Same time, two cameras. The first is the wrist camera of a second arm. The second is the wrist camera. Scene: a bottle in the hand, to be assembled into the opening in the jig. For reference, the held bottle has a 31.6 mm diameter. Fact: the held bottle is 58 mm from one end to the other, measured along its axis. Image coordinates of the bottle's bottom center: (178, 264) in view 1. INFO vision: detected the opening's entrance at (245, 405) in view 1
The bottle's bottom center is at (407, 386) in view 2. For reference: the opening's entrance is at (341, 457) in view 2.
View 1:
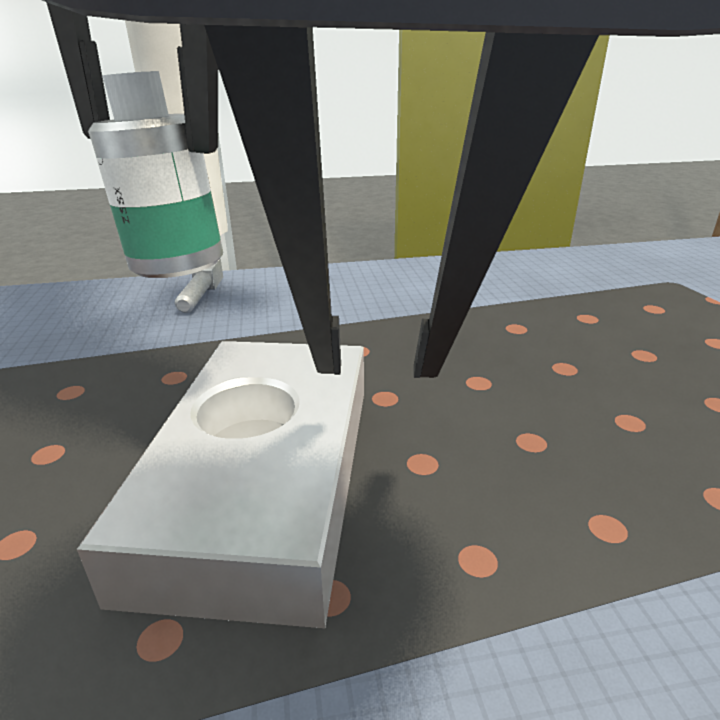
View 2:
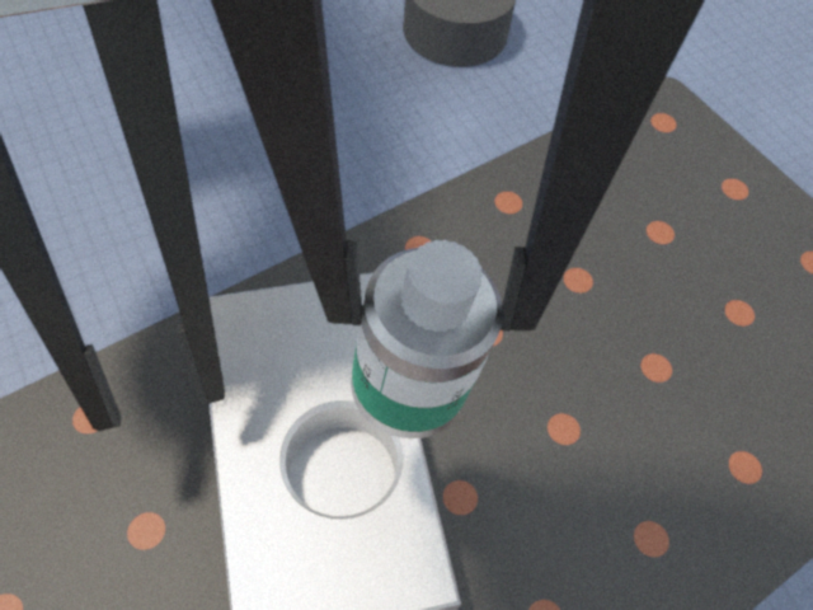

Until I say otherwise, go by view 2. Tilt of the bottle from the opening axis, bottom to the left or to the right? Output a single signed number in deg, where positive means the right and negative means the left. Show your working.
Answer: Bottom at (407, 386)
50 mm back along its center line: (438, 291)
If it were straight, that would be at (423, 290)
The difference has a component of 15.7 px to the right
At about 4.58 px/mm, that's 15.7 / 4.58 = 3.4 mm
Its tail end leans asin(3.4 / 50) = 4° that way, so its bottom points to the left
Answer: -4
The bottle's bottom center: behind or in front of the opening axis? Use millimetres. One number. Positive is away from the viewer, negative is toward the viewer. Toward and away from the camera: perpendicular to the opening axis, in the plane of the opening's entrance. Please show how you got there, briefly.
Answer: View 2: bottom at (407, 386), opening at (341, 457)
View 1: bottom at (178, 264), opening at (245, 405)
Let g be the gap along the axis, d the offset away from view 2's camera, and s the offset to the right in view 2
s ≈ 18.3 mm
In view 2 it looks 18.4 mm out along the axis: 0.33 g + 0.94 d - 0.1 s = 18.4
In view 1 it looks 51.6 mm out along the axis: 0.83 g - 0.45 d + 0.32 s = 51.6
Solving: g = 56.1 mm, d = 1.8 mm
Answer: +1.8
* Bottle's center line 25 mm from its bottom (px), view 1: (159, 190)
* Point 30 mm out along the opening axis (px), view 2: (340, 423)
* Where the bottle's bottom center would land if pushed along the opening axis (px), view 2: (396, 456)
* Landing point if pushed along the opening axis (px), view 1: (203, 398)
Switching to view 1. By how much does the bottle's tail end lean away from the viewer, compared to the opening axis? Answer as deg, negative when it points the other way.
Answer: +2
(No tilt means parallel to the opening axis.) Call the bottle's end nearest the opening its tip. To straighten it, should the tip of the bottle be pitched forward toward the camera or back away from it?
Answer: The tip should be pitched back away from the camera.
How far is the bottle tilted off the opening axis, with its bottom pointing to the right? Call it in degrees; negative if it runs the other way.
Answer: +3
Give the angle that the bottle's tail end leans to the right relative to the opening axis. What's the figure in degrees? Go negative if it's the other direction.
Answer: -3
